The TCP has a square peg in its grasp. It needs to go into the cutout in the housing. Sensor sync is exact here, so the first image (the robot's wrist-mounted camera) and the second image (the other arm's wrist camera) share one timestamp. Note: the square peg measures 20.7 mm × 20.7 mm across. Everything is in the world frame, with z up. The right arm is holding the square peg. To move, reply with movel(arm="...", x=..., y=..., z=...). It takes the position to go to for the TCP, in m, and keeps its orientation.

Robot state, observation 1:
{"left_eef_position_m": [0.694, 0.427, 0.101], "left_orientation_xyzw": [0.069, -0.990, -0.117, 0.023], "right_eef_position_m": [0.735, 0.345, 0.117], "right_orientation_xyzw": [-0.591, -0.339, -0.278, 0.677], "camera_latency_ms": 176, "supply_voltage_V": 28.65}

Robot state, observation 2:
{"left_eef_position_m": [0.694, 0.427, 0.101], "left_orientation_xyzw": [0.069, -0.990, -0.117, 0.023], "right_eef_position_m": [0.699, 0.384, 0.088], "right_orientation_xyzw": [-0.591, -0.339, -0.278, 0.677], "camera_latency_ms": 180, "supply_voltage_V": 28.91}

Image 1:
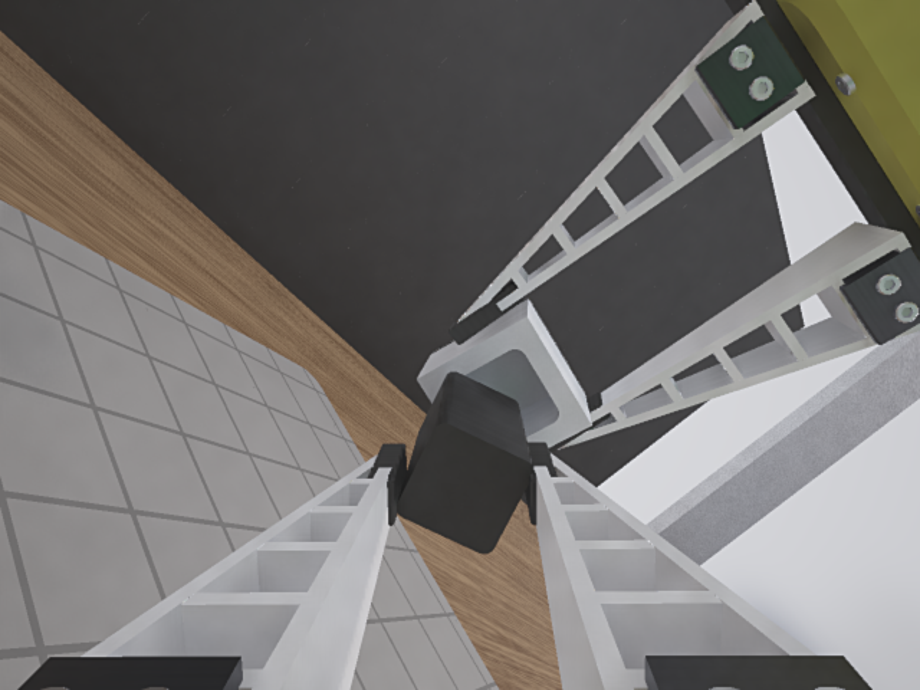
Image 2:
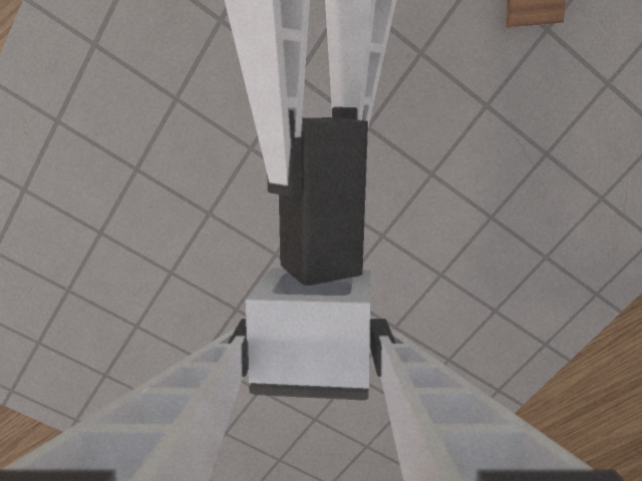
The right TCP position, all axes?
[0.699, 0.384, 0.088]
